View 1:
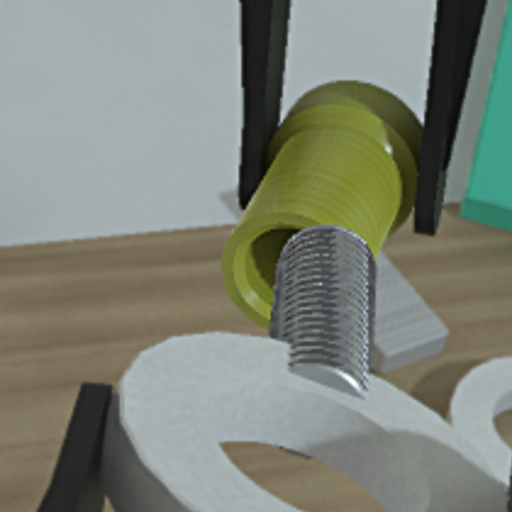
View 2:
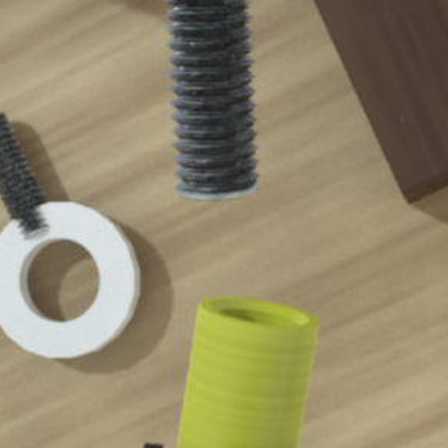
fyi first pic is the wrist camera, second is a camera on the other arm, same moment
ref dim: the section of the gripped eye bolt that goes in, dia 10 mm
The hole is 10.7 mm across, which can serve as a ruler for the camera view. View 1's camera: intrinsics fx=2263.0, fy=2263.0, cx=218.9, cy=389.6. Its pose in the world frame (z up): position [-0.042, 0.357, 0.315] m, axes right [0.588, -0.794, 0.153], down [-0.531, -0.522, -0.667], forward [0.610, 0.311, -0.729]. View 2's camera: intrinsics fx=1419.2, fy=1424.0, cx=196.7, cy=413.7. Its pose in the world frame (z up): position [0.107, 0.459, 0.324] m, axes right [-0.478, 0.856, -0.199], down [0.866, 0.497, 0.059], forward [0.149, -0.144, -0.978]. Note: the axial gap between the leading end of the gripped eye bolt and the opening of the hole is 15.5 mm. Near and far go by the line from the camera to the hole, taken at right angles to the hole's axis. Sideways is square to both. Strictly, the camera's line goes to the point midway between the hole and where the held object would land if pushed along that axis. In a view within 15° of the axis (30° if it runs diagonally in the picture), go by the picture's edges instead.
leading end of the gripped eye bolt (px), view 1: [327, 267]
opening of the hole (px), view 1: [289, 275]
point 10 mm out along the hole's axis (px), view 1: [264, 321]
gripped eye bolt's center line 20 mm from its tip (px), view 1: [318, 361]
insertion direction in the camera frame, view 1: [0.28, -0.52, 0.80]
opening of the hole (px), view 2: [259, 312]
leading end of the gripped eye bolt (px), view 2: [217, 192]
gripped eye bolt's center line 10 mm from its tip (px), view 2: [213, 104]
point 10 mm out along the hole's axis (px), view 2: [272, 234]
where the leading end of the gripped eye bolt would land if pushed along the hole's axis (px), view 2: [197, 322]
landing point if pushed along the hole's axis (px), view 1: [362, 196]

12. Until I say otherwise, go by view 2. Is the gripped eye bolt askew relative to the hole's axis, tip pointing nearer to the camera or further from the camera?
further

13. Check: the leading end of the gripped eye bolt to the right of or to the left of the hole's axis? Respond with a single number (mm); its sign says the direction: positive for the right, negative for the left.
-7.3

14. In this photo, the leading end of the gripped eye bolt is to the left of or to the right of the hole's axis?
left

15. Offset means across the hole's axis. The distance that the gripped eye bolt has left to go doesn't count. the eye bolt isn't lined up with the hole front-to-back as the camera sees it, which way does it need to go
back, away from the camera

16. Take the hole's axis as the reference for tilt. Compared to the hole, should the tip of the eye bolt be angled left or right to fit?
Left.

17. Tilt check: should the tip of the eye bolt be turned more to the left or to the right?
left

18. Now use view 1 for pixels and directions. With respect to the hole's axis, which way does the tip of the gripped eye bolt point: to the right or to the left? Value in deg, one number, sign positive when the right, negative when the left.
-9

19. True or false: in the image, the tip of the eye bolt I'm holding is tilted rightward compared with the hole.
False
